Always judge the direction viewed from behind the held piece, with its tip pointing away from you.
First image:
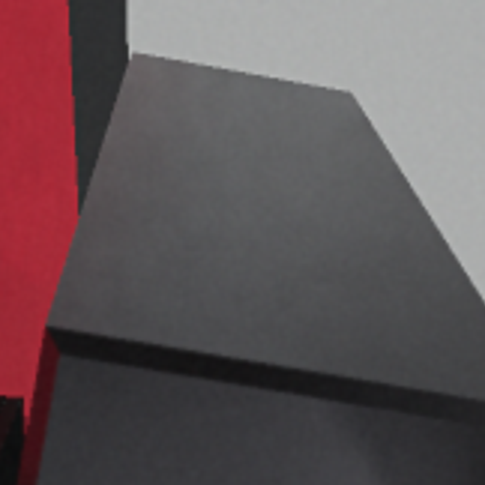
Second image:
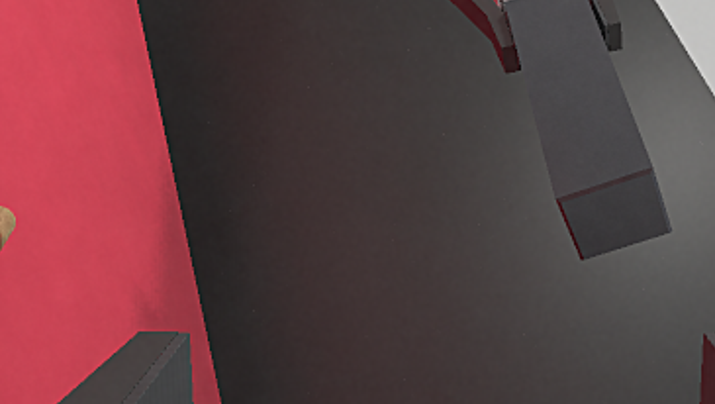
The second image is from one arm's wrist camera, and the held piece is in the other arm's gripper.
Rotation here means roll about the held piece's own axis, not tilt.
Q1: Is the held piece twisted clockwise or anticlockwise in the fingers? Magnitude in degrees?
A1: clockwise, 11°
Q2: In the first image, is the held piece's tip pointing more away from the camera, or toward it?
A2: away
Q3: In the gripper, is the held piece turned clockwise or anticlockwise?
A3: clockwise
